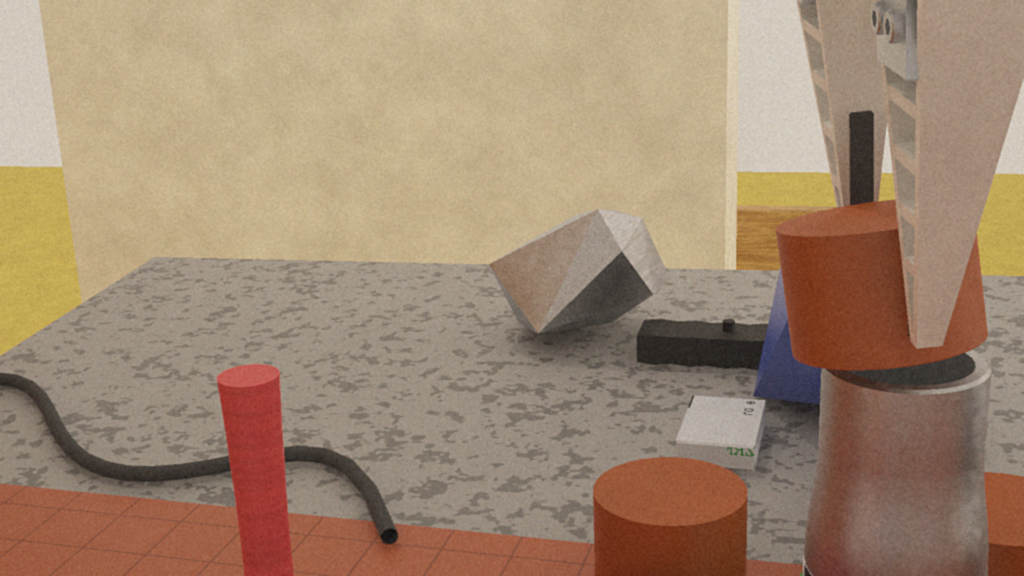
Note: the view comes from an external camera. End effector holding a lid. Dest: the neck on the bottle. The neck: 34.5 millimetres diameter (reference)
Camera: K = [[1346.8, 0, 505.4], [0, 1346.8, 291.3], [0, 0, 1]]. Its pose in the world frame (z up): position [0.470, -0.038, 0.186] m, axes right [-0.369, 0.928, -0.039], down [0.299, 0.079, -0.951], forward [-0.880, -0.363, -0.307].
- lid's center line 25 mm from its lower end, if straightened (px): x=894, y=229
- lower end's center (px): x=888, y=344
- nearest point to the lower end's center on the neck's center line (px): x=906, y=343
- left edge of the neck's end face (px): x=825, y=355
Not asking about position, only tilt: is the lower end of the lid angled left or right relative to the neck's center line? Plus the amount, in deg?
right, 9 deg
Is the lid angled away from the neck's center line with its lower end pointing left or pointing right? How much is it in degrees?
right, 9 deg
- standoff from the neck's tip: 3.8 mm
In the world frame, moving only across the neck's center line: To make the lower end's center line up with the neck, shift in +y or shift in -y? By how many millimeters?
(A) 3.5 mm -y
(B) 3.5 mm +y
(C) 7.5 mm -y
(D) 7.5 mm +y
B
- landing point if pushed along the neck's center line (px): x=887, y=361
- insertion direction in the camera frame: [0.04, 0.95, 0.31]
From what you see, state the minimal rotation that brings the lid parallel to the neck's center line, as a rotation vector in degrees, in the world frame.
[-10, 4, 0]
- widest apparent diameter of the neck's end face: 162 px
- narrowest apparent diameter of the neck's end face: 55 px
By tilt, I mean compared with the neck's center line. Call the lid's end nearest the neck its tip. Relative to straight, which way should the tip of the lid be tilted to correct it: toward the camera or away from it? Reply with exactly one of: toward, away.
away
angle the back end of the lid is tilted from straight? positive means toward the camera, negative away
-5°
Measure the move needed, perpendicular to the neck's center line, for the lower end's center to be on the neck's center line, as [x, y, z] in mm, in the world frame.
[-1.3, 3.5, 0.0]
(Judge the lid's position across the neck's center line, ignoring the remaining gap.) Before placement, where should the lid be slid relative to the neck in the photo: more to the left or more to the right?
It should be slid more to the right.
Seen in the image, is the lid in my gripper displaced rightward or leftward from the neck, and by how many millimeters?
Leftward, 3.6 mm
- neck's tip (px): x=905, y=360
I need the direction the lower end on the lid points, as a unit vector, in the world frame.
[0.08, 0.17, -0.98]
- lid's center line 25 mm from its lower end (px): x=874, y=228
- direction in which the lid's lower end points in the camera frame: [0.17, 0.97, 0.17]
